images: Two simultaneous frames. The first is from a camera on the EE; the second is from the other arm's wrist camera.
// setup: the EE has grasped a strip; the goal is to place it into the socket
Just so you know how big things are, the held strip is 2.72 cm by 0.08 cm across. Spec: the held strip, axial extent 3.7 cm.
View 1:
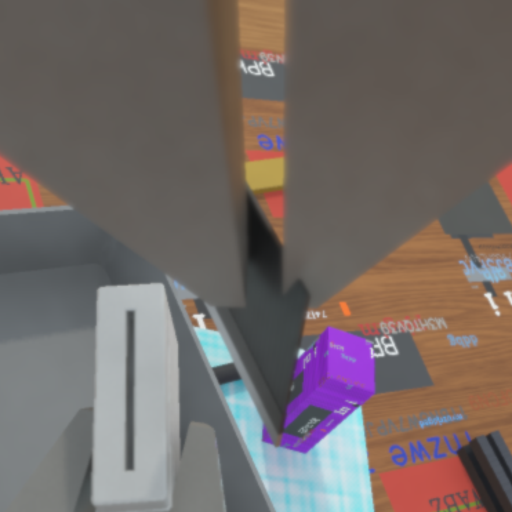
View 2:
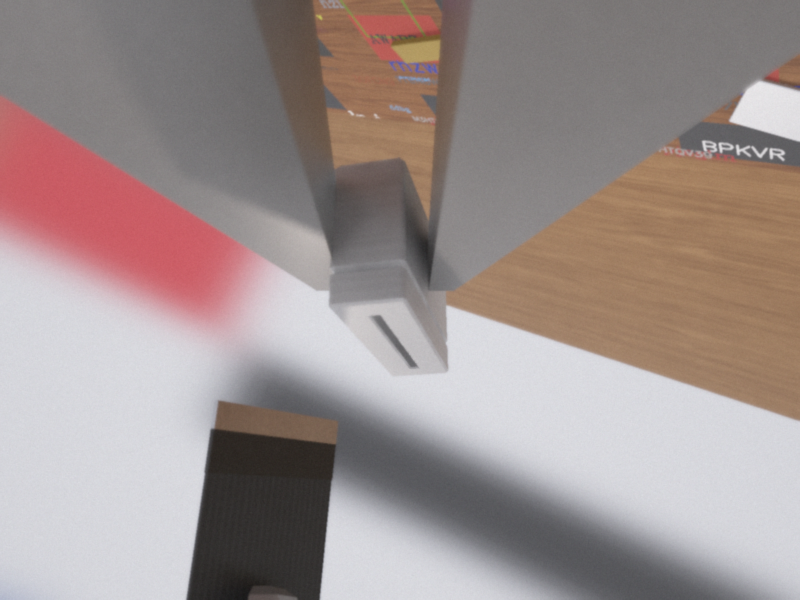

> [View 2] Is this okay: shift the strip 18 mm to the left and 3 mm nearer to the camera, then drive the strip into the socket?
Not yet. That move goes the wrong way. Swing the strip's tail end 4° to the right and 7° nearer to the camera, pivoting on its leading end. Turn it 20° clockwise, as seen from its tail end. Shift the strip 18 mm to the right and 3 mm nearer to the camera. Then slide it straight in.
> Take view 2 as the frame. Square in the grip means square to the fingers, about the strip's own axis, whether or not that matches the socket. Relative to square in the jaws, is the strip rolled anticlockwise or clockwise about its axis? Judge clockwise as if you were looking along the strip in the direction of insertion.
anticlockwise
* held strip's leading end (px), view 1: [240, 369]
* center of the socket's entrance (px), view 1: [129, 386]
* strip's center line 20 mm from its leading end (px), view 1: [248, 291]
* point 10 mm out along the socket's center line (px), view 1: [119, 359]
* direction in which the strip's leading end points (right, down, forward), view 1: [-0.12, 0.56, 0.82]
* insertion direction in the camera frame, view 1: [-0.03, 0.47, 0.88]
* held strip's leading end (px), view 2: [282, 411]
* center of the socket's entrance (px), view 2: [397, 345]
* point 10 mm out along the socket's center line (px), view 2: [397, 405]
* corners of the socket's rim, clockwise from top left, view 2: [370, 316], [379, 315], [418, 368], [410, 368]
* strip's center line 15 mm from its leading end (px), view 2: [270, 510]
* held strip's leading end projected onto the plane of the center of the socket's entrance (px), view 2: [287, 347]
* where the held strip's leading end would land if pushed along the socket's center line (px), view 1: [243, 397]
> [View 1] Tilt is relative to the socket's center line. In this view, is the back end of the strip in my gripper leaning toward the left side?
No
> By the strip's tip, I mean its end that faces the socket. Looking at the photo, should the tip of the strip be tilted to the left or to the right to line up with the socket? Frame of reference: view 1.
To the right.
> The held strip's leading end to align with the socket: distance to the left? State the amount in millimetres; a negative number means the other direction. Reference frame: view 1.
+17
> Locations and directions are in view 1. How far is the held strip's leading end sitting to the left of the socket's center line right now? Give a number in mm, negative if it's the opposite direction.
-17
